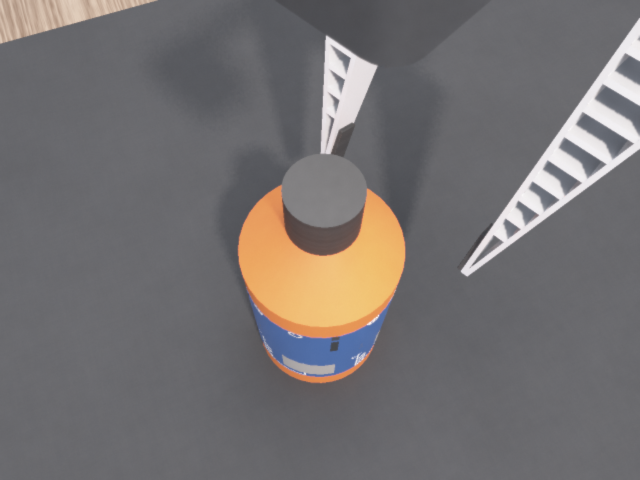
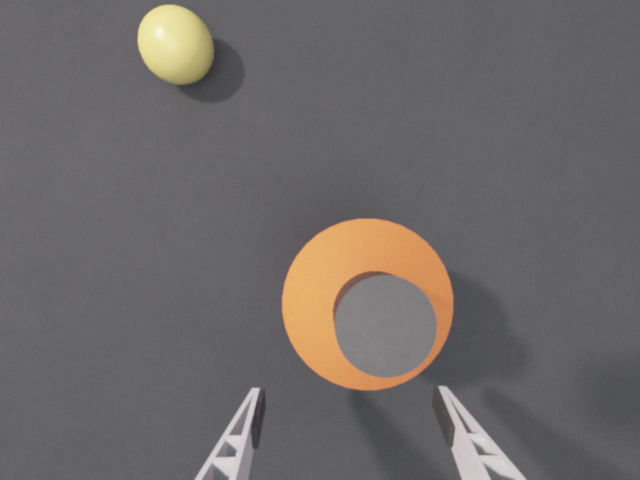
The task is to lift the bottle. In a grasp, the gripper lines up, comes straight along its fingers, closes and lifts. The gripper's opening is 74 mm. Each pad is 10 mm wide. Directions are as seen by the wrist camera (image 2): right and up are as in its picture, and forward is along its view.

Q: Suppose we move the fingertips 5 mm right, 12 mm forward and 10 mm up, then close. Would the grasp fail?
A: Yes.

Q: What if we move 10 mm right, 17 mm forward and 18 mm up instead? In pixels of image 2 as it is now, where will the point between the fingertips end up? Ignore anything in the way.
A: (367, 346)

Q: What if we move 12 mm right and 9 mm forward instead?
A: (373, 388)

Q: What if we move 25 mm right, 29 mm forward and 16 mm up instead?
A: (392, 343)

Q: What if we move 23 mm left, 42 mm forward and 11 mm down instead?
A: (301, 385)

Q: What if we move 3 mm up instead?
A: (348, 390)

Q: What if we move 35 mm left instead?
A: (269, 396)

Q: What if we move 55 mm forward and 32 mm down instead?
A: (341, 411)
